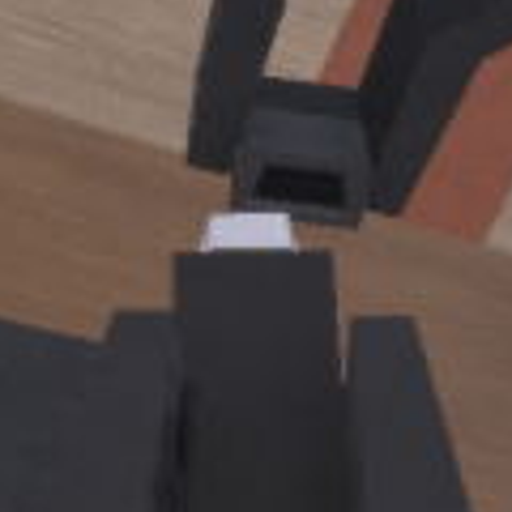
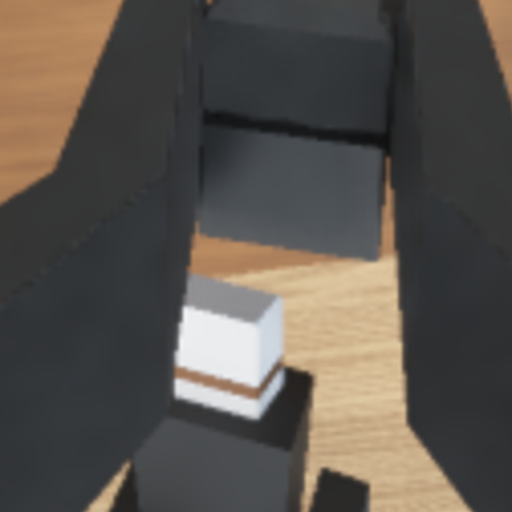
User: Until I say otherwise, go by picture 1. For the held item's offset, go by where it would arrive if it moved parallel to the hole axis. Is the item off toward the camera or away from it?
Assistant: toward
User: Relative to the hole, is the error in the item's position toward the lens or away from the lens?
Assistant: Toward the lens
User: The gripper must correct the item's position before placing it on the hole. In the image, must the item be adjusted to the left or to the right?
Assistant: To the right
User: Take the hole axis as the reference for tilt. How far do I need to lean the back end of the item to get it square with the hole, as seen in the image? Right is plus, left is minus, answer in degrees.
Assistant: -2°
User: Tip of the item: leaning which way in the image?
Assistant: Left
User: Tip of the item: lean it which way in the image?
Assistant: Right
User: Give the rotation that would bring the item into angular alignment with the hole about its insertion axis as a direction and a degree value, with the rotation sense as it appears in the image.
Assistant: clockwise 8 deg
